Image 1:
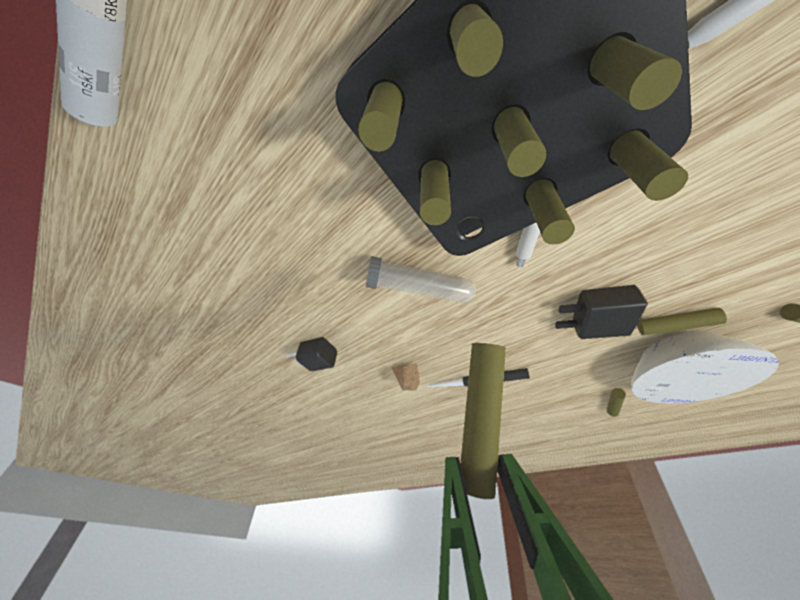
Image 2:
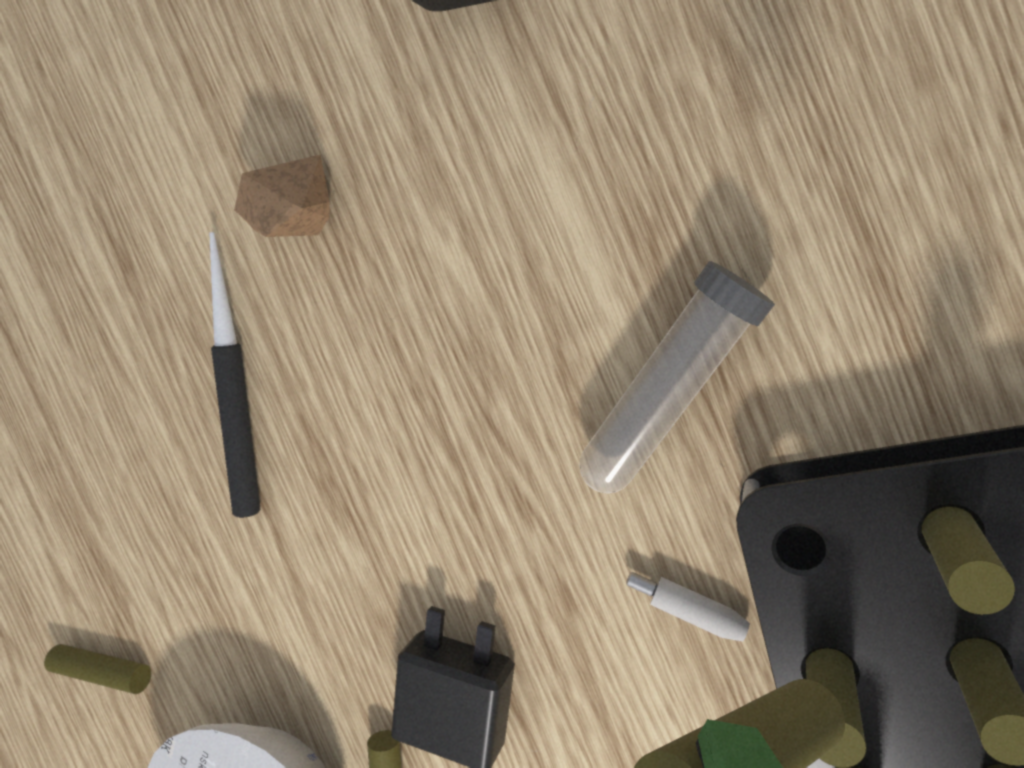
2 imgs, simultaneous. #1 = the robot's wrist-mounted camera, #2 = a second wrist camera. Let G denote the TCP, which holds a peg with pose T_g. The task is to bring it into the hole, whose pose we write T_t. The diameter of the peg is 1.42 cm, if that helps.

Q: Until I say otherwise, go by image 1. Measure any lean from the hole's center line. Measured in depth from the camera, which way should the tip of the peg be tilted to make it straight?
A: Away from the camera

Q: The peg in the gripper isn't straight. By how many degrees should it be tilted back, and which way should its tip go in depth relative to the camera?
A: 25°, tip away from the camera

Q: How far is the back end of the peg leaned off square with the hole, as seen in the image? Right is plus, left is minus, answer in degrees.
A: -13°

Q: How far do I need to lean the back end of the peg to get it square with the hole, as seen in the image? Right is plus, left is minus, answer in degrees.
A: 13°
